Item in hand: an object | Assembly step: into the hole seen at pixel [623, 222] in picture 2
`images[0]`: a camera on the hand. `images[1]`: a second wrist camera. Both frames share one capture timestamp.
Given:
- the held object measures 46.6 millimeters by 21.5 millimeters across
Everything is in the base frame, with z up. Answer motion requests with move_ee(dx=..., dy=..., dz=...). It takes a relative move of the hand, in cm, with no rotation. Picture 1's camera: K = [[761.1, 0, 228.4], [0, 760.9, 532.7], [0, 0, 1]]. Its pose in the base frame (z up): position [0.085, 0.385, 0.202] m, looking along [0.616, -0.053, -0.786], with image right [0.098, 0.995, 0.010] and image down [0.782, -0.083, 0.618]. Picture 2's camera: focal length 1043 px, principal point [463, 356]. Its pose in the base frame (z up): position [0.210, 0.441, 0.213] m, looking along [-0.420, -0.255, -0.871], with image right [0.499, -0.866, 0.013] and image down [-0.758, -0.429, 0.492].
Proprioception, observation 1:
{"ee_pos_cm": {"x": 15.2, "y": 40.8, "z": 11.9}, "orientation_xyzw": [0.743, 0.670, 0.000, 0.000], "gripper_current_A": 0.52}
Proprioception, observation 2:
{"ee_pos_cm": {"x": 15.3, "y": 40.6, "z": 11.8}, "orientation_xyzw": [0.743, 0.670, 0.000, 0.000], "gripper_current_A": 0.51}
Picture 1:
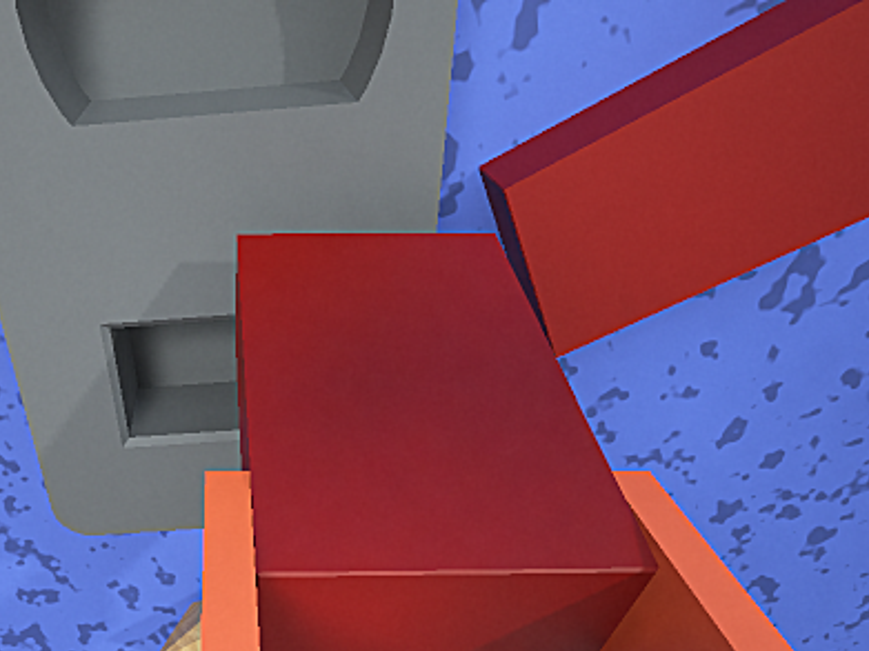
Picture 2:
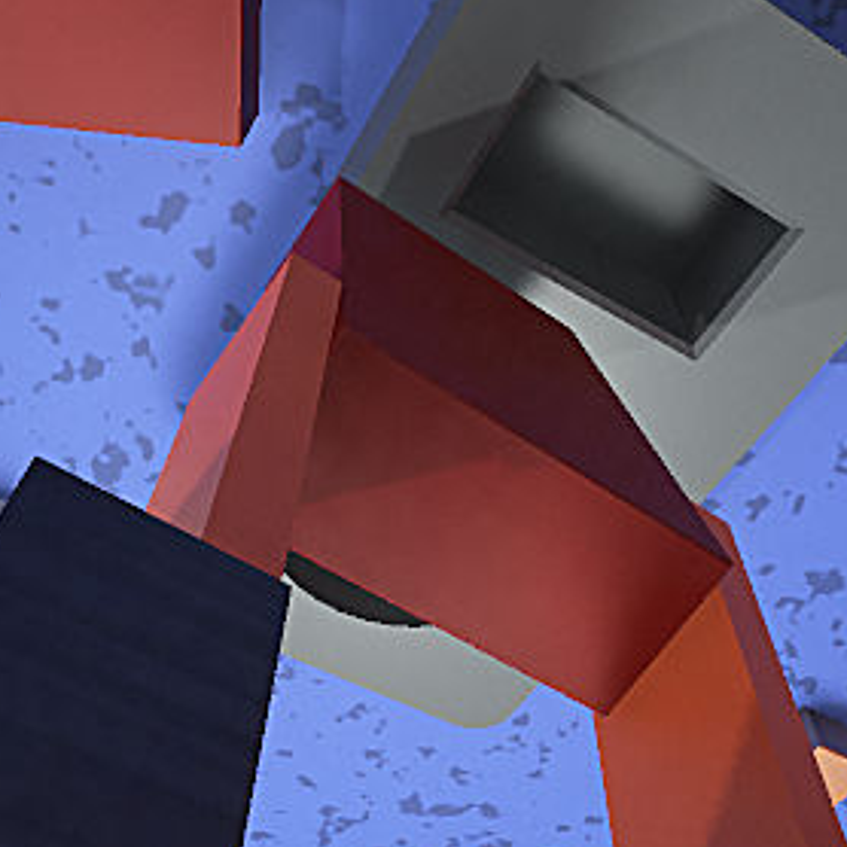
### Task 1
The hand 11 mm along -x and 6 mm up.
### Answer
move_ee(dx=-1.1, dy=0.0, dz=0.6)
